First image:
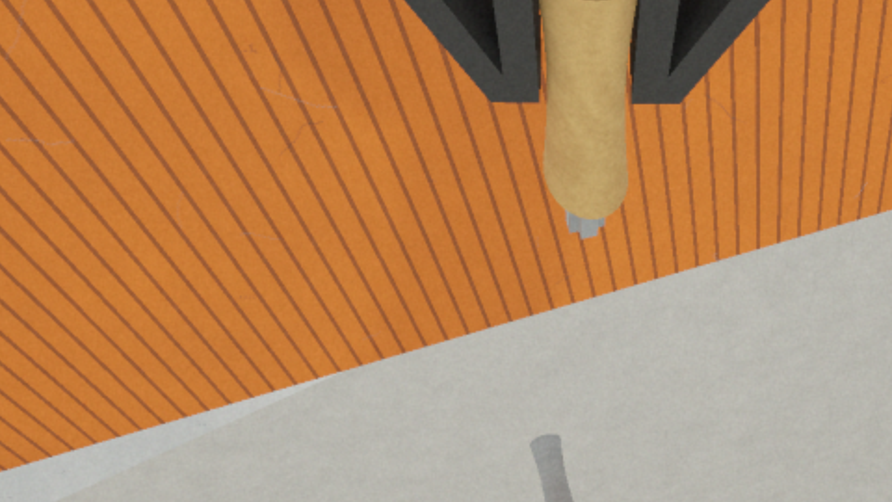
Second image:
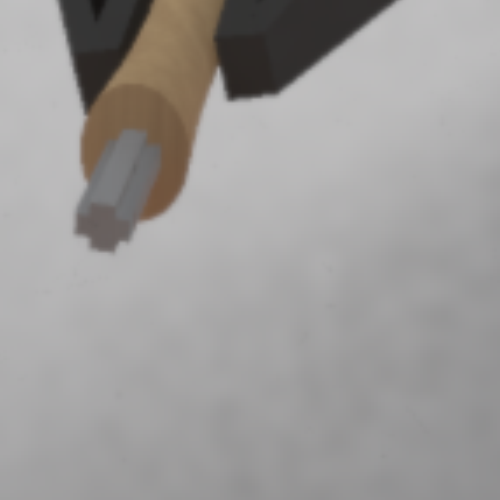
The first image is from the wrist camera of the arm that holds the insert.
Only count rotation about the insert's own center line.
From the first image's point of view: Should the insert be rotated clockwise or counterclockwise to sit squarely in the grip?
clockwise

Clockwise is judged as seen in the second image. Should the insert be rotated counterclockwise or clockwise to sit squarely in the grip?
counterclockwise
